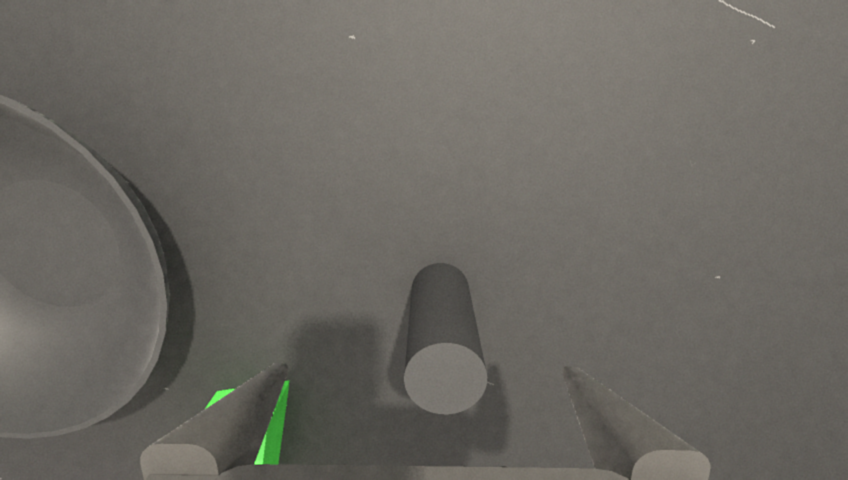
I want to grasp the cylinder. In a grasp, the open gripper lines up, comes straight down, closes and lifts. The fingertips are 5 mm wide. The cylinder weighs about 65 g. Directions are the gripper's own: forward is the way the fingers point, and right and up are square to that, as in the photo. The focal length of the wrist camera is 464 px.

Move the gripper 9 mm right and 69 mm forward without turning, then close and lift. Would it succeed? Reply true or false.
true

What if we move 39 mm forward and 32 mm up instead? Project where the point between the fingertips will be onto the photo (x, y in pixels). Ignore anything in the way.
(426, 247)

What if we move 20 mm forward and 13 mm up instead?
(425, 310)

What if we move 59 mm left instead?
(256, 367)

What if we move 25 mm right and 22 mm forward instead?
(487, 339)

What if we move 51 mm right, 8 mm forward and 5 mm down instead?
(562, 370)

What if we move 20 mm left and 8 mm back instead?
(366, 382)

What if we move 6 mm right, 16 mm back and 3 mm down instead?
(443, 407)
